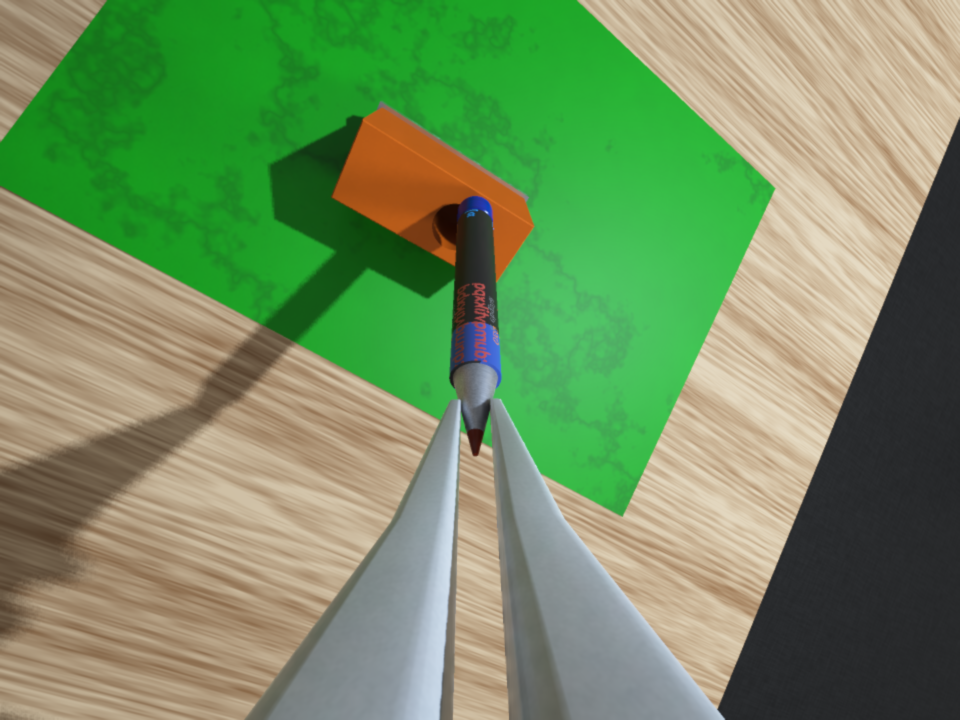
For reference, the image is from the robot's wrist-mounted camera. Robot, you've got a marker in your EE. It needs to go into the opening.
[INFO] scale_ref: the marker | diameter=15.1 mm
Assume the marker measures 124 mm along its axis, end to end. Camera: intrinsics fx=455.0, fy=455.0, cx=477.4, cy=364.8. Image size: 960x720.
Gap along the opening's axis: 5.3 mm
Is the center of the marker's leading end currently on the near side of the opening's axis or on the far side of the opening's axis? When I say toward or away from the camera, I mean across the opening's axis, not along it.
Near side
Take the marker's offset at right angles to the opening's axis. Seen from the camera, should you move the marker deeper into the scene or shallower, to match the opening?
Deeper
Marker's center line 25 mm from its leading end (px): [475, 241]
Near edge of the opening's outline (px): [456, 203]
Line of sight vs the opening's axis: 18 deg
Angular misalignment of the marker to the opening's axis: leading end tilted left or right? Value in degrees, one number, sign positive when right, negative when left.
0
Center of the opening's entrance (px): [455, 227]
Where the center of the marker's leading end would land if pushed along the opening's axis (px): [475, 208]
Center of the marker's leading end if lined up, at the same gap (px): [455, 231]
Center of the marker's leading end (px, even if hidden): [475, 211]
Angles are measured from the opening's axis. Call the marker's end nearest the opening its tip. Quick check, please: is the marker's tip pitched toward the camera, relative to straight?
Yes
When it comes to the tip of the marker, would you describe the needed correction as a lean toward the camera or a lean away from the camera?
Away
